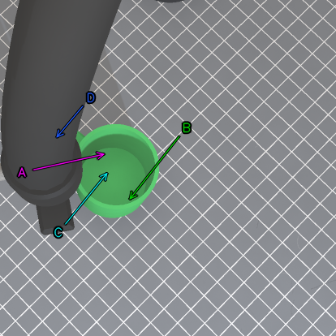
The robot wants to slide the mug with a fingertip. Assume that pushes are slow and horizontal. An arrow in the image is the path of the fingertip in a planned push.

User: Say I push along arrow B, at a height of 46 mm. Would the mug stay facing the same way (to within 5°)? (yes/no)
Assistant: no
